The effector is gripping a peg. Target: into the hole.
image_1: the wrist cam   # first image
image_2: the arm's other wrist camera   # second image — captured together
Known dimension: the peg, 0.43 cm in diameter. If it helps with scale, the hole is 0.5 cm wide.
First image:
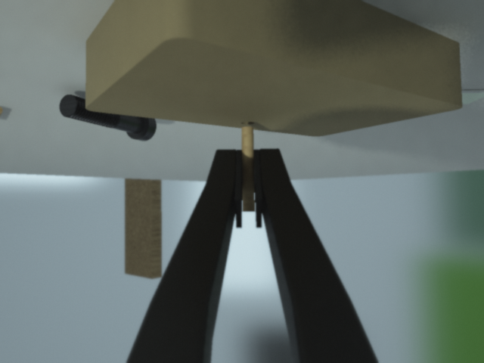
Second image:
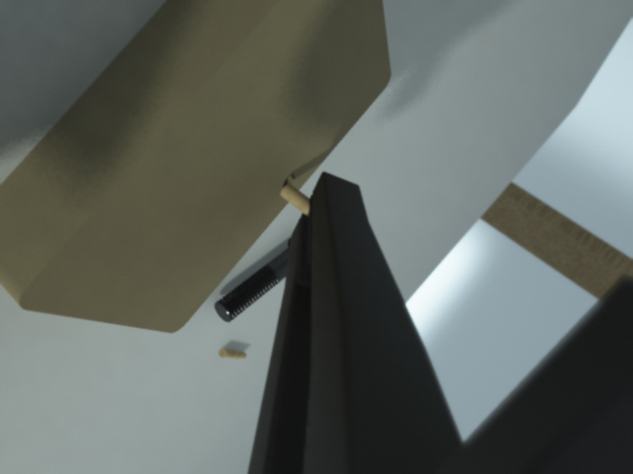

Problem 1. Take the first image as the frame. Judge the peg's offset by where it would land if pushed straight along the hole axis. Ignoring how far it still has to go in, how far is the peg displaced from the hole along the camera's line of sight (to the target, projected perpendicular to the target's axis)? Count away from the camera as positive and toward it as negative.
-5 mm
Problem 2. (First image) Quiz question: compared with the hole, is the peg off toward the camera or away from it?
Toward it
